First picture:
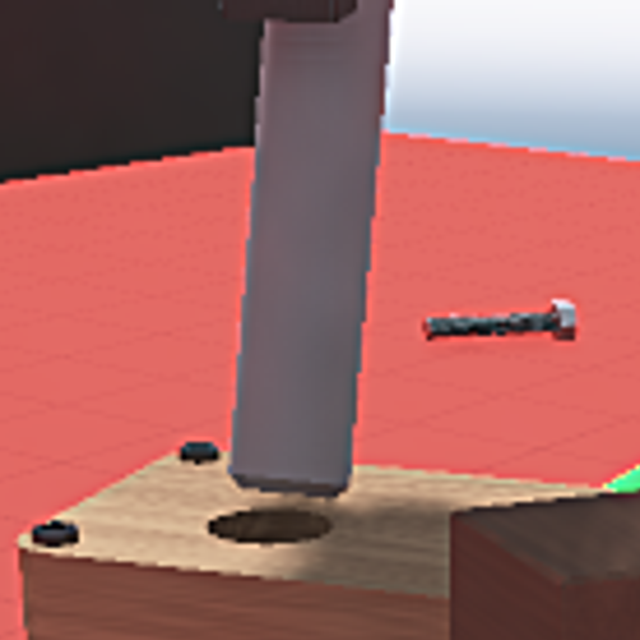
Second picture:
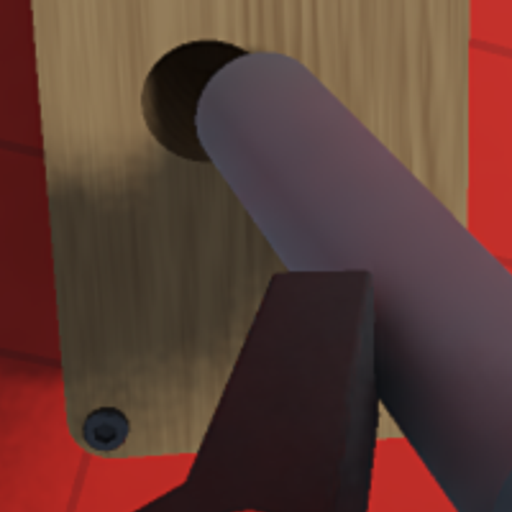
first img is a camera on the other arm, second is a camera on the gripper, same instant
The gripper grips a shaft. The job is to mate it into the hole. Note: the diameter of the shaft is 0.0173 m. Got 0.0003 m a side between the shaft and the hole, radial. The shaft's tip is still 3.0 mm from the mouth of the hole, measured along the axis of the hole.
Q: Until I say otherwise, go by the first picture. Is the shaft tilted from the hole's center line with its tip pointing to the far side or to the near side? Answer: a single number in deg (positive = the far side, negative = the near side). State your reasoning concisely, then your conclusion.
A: If it were straight, the shaft would be seen about 74° from end-on
It's seen about 90° from end-on
Its rear end leans 90 - 74 = 16° to the far side, so its tip points to the near side
Final answer: -16
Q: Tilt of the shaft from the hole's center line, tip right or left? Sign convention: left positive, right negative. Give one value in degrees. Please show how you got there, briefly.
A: Tip at [288, 494]
50 mm back along its center line: [319, 133]
If it were straight, that would be at [275, 129]
The difference has a component of 44.3 px right
At about 7.44 px/mm, that's 44.3 / 7.44 = 6.0 mm
Its rear end leans asin(6.0 / 50) = 7° that way, so its tip points left
Final answer: 7
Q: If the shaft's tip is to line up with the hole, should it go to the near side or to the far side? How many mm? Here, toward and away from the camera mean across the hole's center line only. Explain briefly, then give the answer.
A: The first picture: tip at [288, 494], hole at [270, 526]
The second picture: tip at [255, 108], hole at [208, 101]
Let g be the gap along the axis, d the offset away from the first picture's camera, and s the offset to the right in the first picture
s ≈ 2.6 mm
In the first picture it looks 4.5 mm out along the axis: 0.96 g + 0.28 d = 4.5
In the second picture it looks 6.4 mm across the axis (right is positive): 0.85 d + 0.52 s = 6.4
Solving: g = 3.0 mm, d = 5.9 mm
Final answer: near side, 5.9 mm
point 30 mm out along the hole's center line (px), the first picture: [262, 311]
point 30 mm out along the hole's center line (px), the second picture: [198, 193]
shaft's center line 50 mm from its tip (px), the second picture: [390, 269]
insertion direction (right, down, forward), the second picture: [-0.15, -0.29, 0.95]
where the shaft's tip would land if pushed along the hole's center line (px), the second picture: [256, 100]
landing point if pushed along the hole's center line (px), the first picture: [288, 514]
